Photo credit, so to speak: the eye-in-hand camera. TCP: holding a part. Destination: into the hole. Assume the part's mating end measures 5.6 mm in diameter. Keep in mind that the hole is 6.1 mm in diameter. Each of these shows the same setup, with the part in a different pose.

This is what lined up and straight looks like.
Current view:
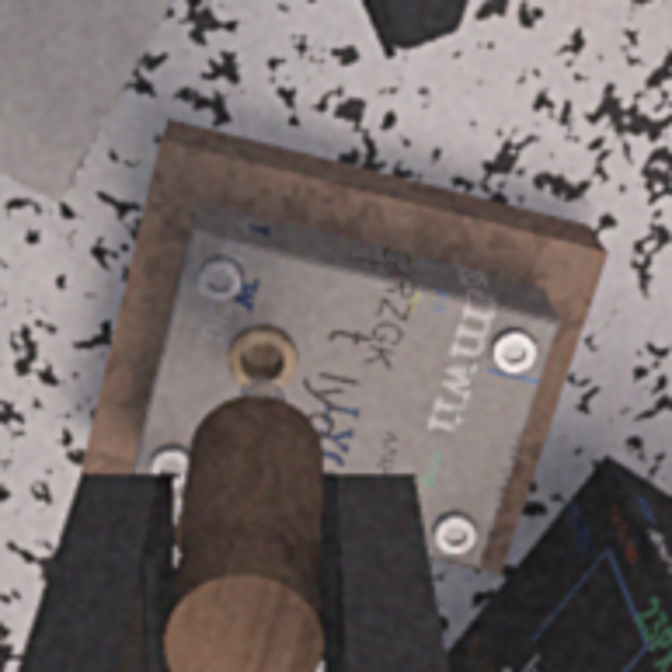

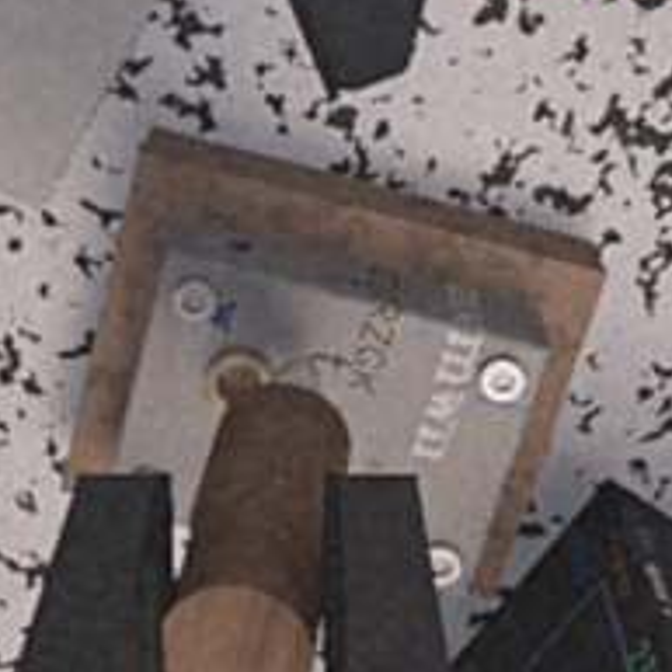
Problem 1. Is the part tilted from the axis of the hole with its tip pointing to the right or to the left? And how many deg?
3 degrees right

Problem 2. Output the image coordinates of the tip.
(299, 373)

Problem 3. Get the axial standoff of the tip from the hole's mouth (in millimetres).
2.8

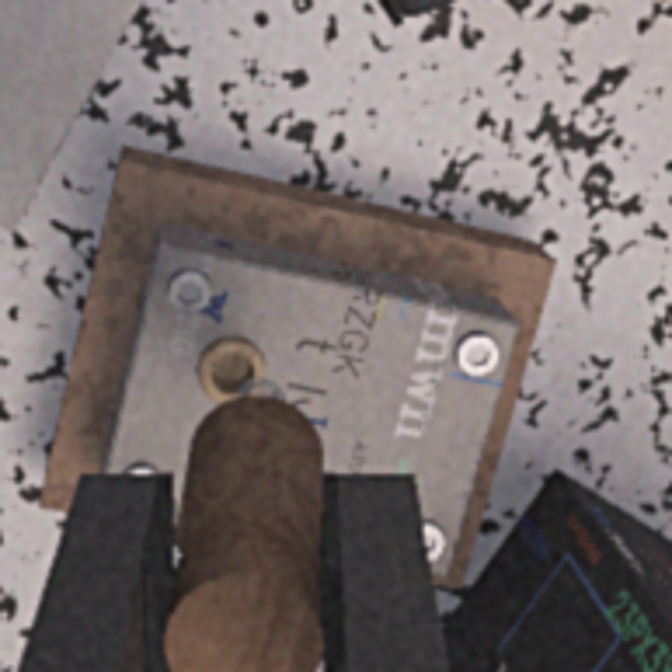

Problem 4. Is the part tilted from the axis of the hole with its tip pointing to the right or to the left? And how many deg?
7 degrees right

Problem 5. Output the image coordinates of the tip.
(260, 395)

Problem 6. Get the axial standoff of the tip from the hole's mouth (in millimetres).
12.1

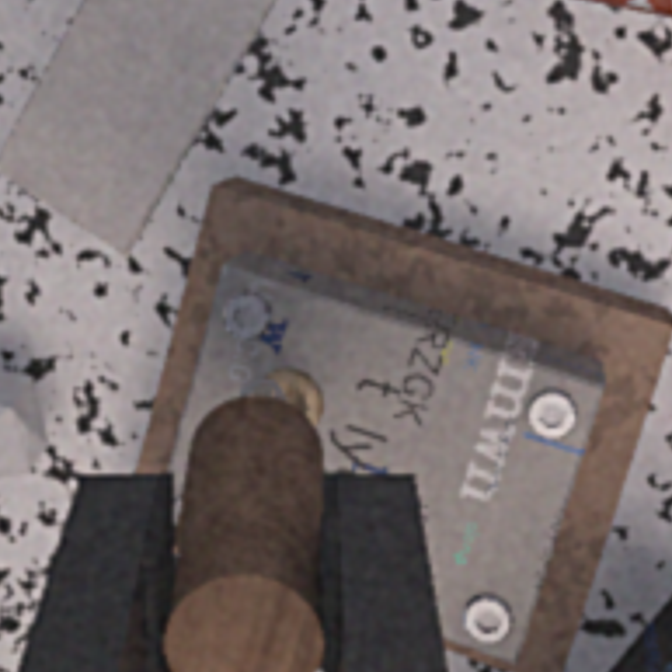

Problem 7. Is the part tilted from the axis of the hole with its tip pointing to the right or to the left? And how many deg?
12 degrees left

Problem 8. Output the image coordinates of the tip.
(260, 395)

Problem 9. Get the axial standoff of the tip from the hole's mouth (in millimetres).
3.6
